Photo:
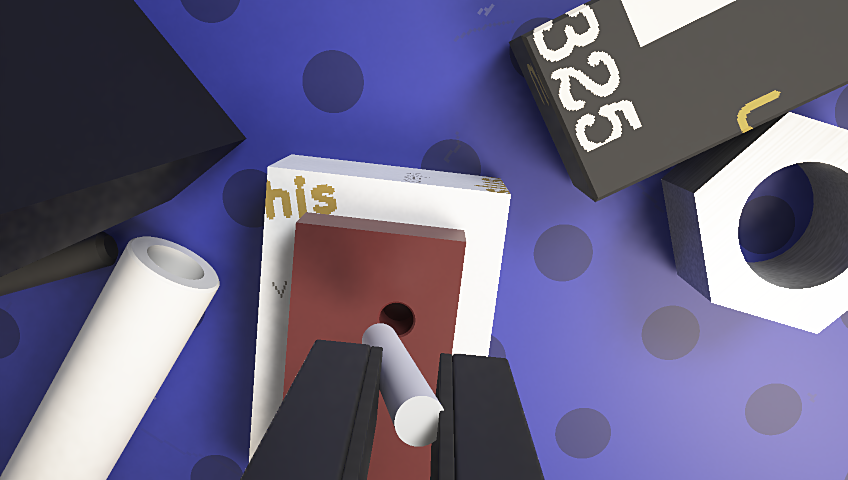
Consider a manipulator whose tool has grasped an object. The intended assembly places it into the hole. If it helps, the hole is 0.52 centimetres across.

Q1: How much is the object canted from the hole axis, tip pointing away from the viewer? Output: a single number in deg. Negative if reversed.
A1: 9.2
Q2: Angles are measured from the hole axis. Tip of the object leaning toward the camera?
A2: No
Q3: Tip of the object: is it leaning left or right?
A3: Left.
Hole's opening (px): (396, 319)
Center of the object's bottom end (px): (379, 340)
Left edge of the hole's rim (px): (379, 316)
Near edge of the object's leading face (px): (382, 323)
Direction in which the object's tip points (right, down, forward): [-0.18, -0.09, 0.98]
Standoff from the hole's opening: 10.2 mm
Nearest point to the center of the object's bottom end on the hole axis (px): (391, 344)
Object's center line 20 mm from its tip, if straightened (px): (364, 408)
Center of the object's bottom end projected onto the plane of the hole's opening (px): (385, 316)
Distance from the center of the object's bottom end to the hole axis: 1.8 mm
